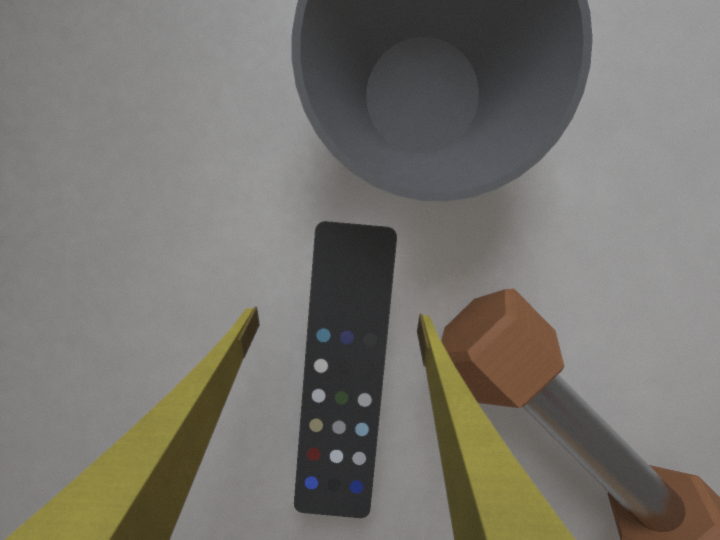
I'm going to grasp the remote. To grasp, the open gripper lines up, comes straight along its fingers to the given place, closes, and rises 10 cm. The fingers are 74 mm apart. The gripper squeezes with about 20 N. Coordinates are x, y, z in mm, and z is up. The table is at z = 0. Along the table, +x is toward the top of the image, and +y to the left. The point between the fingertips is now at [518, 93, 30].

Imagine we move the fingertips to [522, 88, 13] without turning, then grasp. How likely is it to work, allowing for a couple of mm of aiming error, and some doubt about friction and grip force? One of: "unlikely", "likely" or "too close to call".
likely

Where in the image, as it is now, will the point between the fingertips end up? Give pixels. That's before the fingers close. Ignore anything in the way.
[350, 302]
